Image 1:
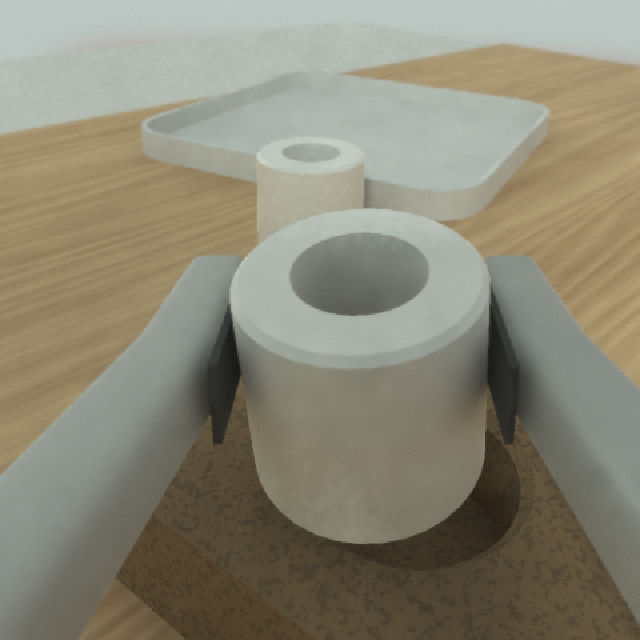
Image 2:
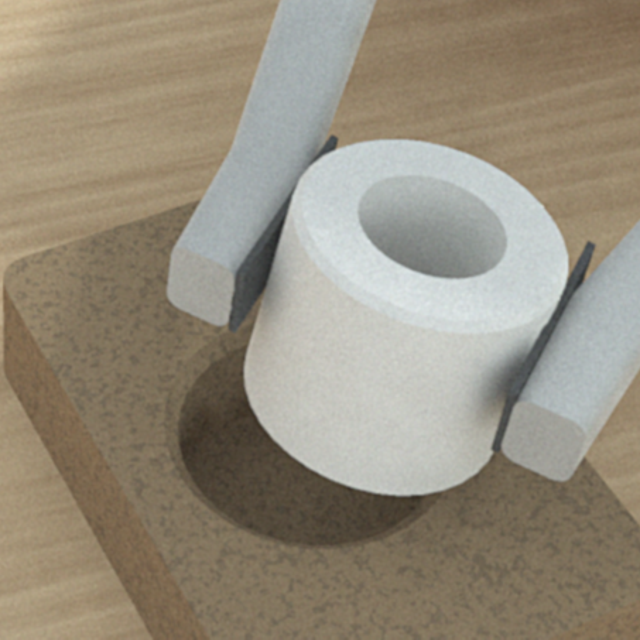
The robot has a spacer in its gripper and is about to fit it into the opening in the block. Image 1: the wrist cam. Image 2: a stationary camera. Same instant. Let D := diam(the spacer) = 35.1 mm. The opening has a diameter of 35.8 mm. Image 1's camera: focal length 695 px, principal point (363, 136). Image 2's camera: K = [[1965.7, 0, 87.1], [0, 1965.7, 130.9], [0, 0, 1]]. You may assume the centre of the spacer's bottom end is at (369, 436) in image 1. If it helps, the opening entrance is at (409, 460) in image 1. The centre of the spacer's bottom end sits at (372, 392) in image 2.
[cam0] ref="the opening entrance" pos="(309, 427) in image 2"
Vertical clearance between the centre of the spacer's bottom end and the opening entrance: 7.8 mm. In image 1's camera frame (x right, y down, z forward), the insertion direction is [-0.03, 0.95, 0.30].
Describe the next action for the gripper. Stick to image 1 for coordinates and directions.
Swing the spacer's tail end 4° to the right and 7° away from the viewer, pivoting on its leading end. Shift the spacer 6 mm to the right and 4 mm away from the viewer. Then guide it straight in.
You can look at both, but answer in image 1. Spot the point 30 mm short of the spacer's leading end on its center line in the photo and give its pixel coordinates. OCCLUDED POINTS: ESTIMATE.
(359, 274)
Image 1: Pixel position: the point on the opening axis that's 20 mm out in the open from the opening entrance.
(416, 354)
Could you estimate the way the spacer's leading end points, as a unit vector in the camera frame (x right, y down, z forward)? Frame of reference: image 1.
[0.05, 0.91, 0.41]
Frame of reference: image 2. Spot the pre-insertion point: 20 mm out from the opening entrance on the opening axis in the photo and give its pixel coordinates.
(324, 330)
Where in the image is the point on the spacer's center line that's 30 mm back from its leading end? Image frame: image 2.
(431, 229)
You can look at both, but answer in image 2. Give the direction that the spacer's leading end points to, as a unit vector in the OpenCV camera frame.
[-0.15, 0.76, 0.63]
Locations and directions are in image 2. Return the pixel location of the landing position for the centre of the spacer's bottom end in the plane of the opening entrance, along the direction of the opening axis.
(365, 428)
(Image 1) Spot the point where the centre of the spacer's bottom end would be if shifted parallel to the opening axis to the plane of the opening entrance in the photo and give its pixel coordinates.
(367, 476)
